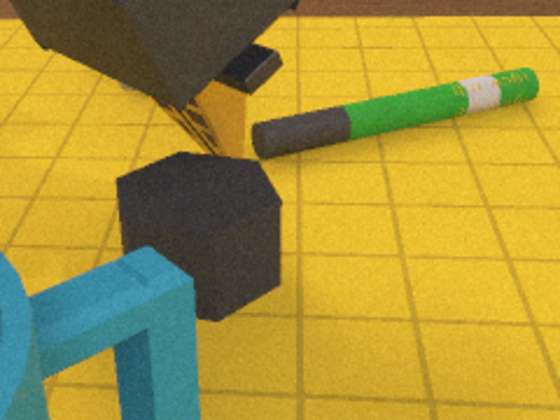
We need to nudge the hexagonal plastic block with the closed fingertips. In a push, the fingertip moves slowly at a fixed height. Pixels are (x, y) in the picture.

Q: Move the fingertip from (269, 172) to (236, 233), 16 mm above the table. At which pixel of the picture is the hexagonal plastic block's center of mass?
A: (197, 231)

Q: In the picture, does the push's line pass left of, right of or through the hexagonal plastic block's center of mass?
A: Right of it

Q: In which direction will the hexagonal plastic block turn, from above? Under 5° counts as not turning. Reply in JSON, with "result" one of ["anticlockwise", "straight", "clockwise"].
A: {"result": "clockwise"}
